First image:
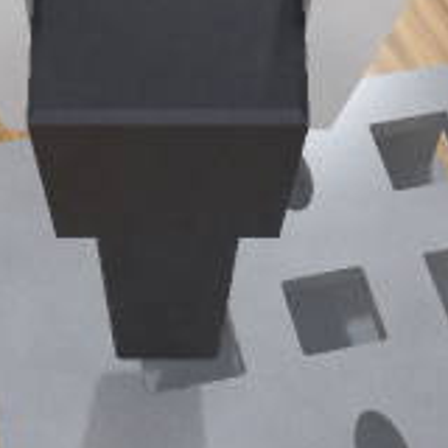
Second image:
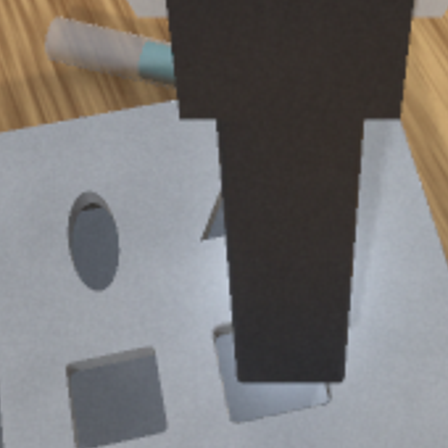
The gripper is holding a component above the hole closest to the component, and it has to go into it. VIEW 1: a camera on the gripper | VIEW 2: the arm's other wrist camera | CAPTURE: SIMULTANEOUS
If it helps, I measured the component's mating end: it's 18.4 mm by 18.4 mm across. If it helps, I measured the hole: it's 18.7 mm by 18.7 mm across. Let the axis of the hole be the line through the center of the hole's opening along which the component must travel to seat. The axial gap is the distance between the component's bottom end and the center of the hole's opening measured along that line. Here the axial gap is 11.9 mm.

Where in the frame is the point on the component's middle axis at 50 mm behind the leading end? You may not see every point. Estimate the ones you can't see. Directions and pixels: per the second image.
[290, 150]

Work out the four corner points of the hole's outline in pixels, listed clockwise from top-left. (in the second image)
[212, 327], [308, 307], [332, 400], [231, 423]

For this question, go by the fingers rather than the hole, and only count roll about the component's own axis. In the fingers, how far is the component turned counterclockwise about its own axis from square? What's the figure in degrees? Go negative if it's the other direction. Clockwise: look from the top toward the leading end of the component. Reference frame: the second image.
0

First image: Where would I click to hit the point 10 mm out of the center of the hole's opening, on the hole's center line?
[187, 314]

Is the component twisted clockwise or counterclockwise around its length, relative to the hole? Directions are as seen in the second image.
clockwise

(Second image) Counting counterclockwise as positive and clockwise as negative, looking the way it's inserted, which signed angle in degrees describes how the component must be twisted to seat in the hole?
13°

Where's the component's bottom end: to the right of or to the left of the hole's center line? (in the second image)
right

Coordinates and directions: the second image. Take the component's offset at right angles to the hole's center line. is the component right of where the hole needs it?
yes

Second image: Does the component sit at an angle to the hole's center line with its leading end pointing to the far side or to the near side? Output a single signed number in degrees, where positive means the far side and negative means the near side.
-11

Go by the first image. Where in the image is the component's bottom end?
[167, 311]

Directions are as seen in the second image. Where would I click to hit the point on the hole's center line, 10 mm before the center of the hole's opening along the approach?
[270, 344]

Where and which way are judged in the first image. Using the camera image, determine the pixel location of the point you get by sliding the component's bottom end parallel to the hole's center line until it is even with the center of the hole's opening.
[167, 341]

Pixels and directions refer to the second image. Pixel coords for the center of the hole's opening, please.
[271, 363]

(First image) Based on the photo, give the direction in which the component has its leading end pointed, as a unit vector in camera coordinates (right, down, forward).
[0.00, 0.32, 0.95]

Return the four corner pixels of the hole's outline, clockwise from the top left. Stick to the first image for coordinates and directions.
[127, 306], [222, 288], [246, 373], [148, 393]

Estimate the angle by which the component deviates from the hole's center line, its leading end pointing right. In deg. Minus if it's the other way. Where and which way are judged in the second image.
0

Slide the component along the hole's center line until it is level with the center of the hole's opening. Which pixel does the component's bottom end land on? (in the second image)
[290, 361]

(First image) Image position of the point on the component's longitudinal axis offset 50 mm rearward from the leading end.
[167, 202]

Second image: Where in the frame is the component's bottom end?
[290, 339]

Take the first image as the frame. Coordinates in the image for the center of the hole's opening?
[186, 339]

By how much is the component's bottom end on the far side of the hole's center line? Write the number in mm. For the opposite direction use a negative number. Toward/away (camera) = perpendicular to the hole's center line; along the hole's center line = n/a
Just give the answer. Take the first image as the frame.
-0.4

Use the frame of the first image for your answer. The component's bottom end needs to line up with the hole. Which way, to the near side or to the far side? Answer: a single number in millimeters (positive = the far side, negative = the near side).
+0.4
